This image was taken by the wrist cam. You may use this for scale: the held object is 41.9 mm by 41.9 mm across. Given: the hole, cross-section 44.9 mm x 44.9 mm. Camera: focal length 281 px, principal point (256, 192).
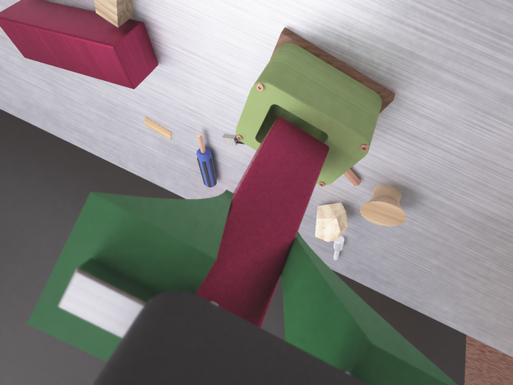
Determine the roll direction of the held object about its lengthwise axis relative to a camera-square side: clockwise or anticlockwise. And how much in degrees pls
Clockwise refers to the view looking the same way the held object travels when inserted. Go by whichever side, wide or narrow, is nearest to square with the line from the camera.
clockwise, 10 deg
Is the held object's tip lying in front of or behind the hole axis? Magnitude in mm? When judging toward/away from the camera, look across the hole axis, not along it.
behind, 3 mm
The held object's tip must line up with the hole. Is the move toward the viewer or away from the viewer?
toward
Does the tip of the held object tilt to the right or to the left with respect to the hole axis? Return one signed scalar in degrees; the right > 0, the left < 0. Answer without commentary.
0
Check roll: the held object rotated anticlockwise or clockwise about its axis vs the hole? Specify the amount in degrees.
clockwise, 2 deg
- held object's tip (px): (292, 146)
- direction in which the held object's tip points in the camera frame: [0.40, -0.78, 0.48]
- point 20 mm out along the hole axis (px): (279, 157)
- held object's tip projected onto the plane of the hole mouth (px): (293, 143)
